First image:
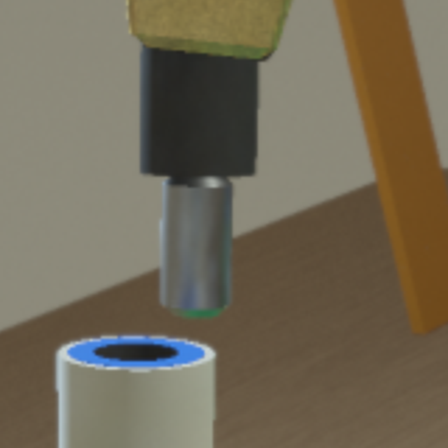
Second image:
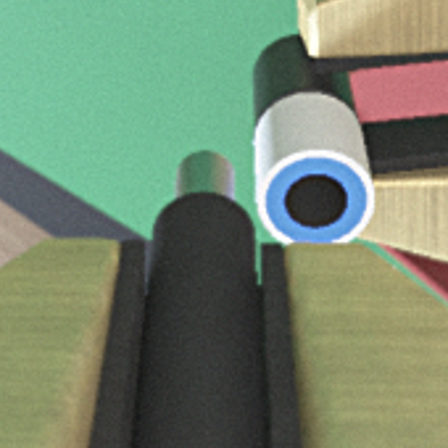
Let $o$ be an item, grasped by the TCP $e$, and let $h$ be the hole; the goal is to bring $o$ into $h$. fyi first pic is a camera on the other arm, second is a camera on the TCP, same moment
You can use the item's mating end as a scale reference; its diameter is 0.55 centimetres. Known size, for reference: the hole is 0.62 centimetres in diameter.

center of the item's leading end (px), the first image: (195, 313)
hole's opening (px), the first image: (136, 352)
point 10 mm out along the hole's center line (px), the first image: (137, 212)
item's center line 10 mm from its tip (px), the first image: (197, 186)
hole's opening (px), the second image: (316, 201)
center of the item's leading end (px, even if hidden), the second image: (205, 171)
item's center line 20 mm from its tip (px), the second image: (202, 299)
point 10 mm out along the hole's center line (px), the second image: (323, 260)
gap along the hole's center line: 1 mm
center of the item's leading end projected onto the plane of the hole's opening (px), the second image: (205, 166)
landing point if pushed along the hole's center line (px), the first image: (195, 325)
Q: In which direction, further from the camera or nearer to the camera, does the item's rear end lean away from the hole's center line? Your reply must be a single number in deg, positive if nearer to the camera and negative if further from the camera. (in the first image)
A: 0.0
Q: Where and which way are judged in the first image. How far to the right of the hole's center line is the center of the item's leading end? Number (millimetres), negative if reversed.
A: 4
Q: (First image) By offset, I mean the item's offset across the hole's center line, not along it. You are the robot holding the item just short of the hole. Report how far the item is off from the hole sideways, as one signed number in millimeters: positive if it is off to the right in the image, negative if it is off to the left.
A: +4 mm
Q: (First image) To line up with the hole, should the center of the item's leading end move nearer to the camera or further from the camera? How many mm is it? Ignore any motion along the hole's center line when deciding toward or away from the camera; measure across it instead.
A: nearer, 10 mm
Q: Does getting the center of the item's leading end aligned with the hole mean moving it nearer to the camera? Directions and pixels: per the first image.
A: yes
